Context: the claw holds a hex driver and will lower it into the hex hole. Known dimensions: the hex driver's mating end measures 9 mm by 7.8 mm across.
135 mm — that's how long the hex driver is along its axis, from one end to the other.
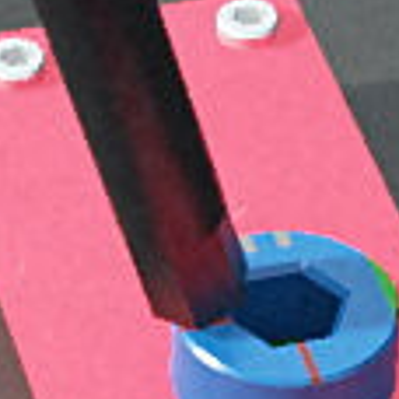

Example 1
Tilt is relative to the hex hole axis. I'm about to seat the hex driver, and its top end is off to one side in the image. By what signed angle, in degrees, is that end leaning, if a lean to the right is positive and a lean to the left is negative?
-15°

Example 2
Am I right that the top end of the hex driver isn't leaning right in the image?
Yes

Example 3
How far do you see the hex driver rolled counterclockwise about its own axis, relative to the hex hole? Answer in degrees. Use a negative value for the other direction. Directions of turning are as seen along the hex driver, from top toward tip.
10

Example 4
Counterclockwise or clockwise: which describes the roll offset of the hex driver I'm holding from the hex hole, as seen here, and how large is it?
Counterclockwise, 10°.

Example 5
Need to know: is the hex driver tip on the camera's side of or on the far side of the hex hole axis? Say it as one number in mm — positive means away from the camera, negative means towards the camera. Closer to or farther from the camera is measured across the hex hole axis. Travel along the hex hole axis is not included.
-0.7

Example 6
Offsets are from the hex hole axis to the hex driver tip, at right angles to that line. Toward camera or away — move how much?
0.7 mm away from the camera.

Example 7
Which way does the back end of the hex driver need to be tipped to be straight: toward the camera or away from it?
The back end needs to be tipped away from the camera.

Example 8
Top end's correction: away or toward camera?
away

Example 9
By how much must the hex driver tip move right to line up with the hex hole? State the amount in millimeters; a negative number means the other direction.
7.0

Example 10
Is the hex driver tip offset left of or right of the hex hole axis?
left
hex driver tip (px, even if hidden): (202, 295)
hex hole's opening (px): (286, 303)
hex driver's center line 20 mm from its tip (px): (141, 128)
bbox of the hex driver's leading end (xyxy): [161, 261, 242, 329]
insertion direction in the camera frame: [0.03, 0.68, 0.73]
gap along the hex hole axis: 1.2 mm
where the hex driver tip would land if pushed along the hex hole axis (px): (201, 306)
